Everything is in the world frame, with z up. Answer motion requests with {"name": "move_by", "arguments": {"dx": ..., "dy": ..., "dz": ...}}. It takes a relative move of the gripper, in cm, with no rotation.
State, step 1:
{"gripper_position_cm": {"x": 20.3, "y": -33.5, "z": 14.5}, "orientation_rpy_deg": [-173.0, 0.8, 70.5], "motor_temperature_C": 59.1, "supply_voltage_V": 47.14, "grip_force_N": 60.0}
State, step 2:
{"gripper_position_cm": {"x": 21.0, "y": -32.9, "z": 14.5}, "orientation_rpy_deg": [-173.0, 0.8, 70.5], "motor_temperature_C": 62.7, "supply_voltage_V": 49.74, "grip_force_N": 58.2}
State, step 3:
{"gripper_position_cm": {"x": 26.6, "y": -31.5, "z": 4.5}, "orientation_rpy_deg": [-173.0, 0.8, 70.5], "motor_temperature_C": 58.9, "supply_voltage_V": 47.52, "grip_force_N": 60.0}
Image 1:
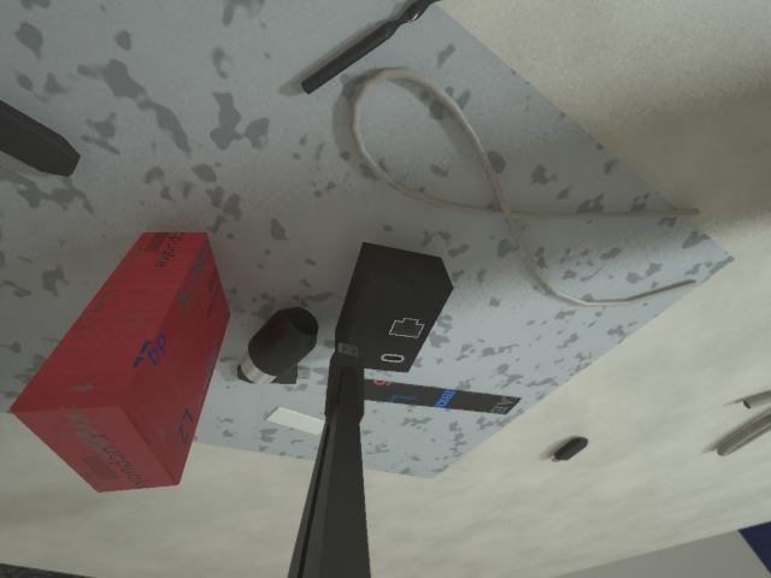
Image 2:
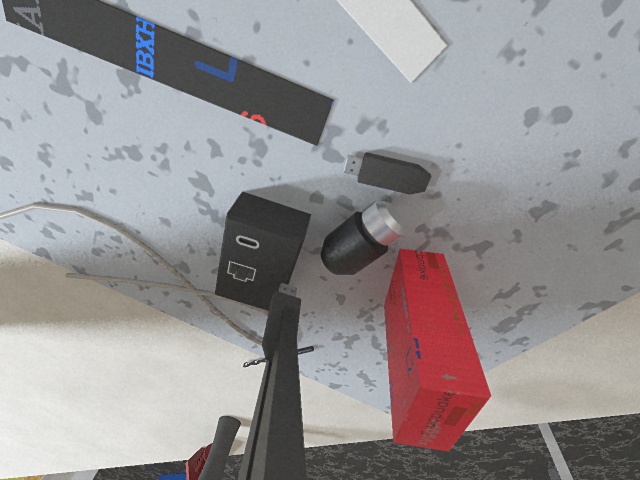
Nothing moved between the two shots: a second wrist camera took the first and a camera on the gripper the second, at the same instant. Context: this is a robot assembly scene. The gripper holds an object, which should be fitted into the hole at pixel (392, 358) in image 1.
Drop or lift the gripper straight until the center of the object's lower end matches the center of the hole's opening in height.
{"name": "move_by", "arguments": {"dx": 0.0, "dy": 0.0, "dz": -0.7}}
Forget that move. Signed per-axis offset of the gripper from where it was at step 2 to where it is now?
{"x": 5.6, "y": 1.4, "z": -10.0}
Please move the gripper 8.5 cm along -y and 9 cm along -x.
{"name": "move_by", "arguments": {"dx": -9.0, "dy": -8.5, "dz": 0.0}}
